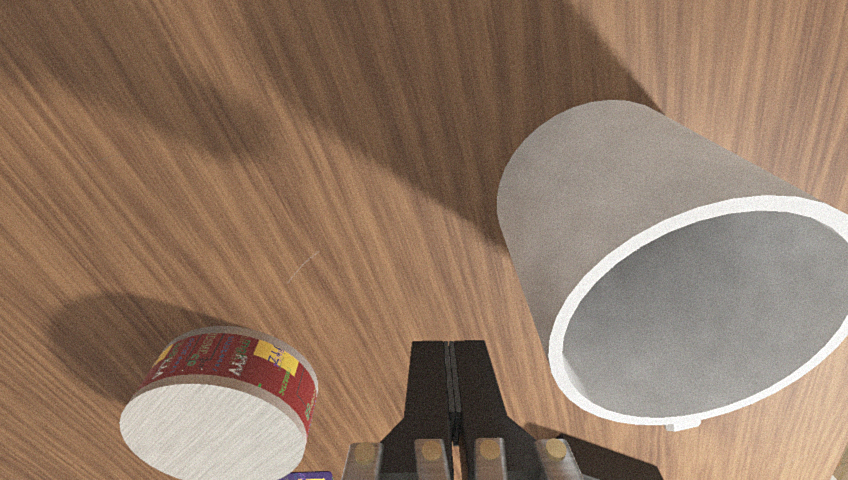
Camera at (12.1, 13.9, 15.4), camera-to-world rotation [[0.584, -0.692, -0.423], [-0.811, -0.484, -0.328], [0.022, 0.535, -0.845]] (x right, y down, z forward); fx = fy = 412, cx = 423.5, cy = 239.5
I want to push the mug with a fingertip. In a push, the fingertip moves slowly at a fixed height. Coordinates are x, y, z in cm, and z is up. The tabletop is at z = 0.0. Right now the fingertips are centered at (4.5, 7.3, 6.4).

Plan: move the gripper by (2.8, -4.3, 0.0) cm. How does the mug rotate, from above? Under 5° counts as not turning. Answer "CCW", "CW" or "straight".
CCW

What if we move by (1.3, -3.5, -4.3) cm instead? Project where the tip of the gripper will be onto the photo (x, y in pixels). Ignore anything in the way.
(525, 291)

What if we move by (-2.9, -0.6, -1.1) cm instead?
(411, 386)

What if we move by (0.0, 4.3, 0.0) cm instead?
(326, 298)
